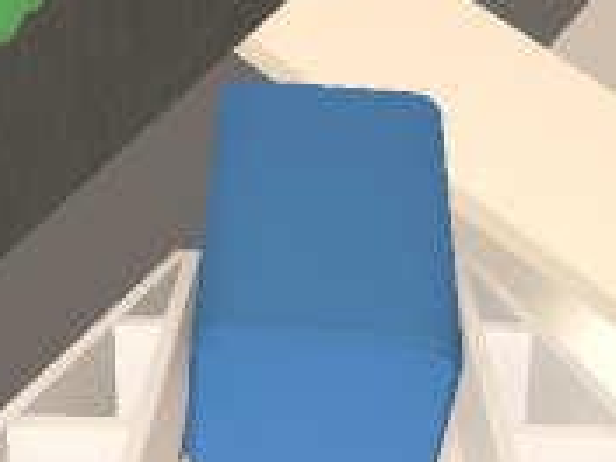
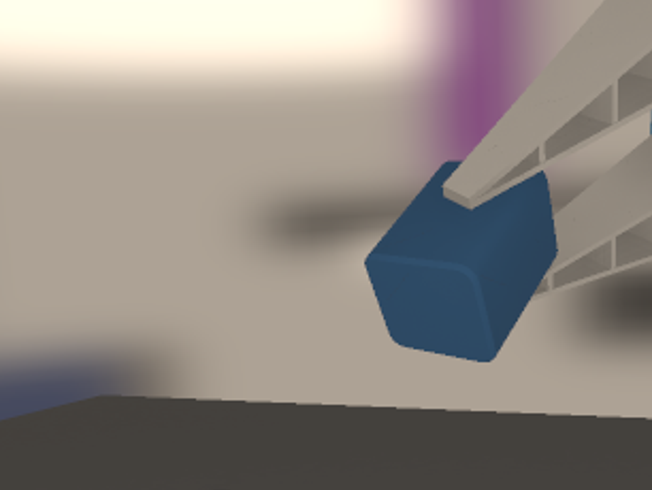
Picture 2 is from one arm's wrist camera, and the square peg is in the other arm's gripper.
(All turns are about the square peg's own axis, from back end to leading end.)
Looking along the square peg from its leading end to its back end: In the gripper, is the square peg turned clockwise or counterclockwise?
counterclockwise
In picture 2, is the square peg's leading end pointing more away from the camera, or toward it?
toward
